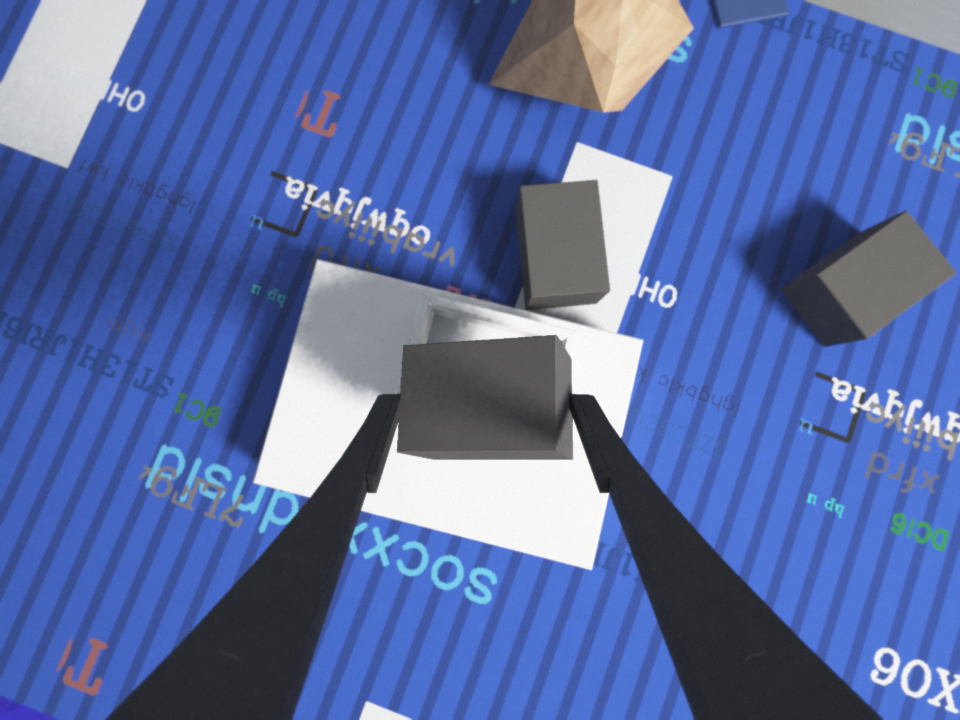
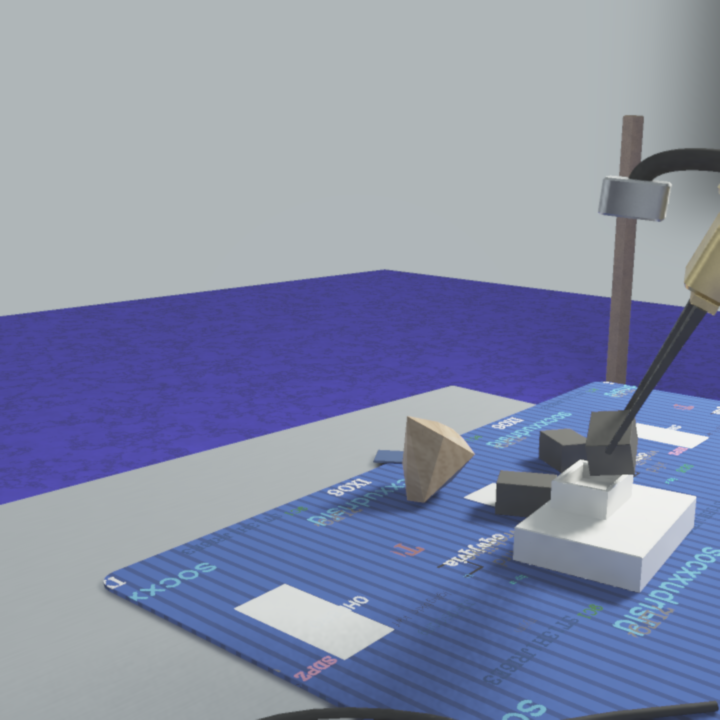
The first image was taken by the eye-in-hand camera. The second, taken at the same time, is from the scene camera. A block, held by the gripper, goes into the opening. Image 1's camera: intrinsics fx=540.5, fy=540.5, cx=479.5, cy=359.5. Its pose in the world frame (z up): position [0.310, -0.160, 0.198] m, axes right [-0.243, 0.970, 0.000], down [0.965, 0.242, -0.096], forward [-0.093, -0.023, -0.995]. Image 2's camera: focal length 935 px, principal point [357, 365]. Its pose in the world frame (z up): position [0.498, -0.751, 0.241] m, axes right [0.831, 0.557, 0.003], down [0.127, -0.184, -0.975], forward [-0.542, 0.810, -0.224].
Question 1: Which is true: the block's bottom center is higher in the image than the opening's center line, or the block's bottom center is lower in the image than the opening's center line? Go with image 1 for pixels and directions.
lower

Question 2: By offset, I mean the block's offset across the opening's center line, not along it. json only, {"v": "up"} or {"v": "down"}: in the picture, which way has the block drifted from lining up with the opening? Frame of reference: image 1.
{"v": "down"}

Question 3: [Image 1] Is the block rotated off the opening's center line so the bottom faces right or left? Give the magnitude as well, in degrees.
right, 18°

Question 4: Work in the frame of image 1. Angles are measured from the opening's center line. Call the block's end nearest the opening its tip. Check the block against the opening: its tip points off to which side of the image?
Right

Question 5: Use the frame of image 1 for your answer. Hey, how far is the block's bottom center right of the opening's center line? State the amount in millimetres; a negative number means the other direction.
5

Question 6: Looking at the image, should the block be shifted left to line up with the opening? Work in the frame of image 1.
Yes

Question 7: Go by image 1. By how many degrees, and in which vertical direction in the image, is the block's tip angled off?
9° down

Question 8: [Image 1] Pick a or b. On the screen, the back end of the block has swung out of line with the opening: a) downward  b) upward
b

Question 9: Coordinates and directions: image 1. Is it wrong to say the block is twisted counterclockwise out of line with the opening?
No

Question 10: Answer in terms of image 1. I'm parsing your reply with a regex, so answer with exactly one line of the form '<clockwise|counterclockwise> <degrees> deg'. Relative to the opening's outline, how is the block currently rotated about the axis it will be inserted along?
counterclockwise 14 deg
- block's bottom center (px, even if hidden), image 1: [501, 410]
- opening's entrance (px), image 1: [485, 369]
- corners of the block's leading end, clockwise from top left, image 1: [438, 367], [570, 360], [572, 458], [434, 458]
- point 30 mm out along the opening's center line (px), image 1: [486, 360]
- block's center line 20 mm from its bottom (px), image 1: [480, 397]
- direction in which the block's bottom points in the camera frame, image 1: [0.31, 0.25, 0.92]
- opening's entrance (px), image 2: [593, 475]
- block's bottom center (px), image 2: [614, 457]
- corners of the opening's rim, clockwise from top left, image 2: [559, 479], [583, 462], [625, 470], [604, 488]
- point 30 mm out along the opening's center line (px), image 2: [596, 432]
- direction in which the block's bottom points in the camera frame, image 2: [0.25, 0.86, 0.44]
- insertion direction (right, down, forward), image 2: [0.00, 0.97, 0.22]
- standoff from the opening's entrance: 13 mm
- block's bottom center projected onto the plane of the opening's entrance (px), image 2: [613, 475]
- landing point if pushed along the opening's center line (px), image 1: [499, 410]
